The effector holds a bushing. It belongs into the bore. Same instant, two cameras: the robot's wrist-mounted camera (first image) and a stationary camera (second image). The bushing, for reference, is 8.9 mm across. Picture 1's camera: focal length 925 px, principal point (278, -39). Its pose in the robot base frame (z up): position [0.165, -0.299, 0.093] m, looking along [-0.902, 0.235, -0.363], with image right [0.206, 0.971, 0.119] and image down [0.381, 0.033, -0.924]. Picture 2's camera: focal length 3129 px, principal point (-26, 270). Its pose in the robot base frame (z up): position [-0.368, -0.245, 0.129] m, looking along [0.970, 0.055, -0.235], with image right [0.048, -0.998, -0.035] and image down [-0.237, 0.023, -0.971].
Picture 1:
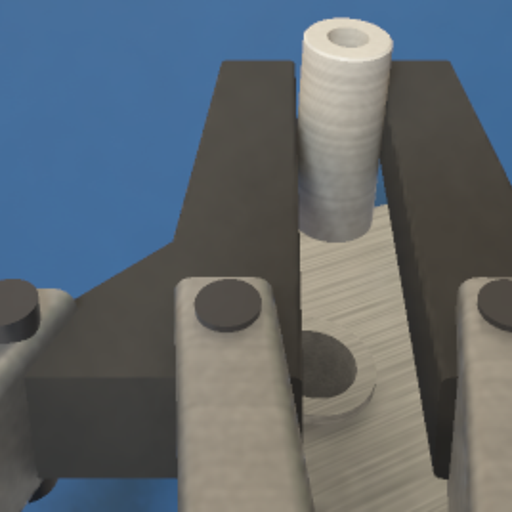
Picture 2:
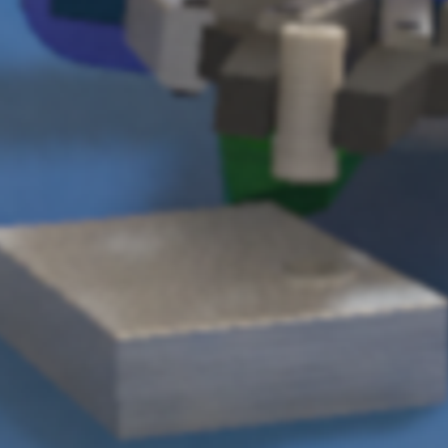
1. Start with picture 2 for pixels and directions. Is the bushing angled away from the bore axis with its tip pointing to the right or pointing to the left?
left

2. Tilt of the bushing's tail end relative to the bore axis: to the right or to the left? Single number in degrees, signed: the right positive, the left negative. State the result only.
4

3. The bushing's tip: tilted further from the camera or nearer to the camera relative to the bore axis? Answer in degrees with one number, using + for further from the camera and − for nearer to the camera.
-1

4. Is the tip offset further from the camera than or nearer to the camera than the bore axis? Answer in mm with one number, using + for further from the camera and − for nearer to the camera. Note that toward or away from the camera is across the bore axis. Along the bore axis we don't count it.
-5
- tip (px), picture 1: (331, 215)
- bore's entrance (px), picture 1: (313, 363)
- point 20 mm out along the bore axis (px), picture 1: (339, 212)
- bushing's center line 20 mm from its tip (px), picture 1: (346, 53)
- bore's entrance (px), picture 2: (310, 267)
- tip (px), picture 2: (304, 174)
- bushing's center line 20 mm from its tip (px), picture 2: (312, 41)
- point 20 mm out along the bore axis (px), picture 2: (309, 138)
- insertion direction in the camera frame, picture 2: [0.03, 0.97, 0.24]
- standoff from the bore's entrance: 16 mm
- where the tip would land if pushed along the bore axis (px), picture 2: (305, 276)
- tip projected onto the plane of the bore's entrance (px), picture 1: (312, 327)

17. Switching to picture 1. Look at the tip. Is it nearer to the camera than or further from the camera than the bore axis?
further

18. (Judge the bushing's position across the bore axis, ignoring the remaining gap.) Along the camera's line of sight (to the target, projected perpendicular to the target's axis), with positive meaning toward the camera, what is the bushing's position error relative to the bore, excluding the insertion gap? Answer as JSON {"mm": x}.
{"mm": -5}
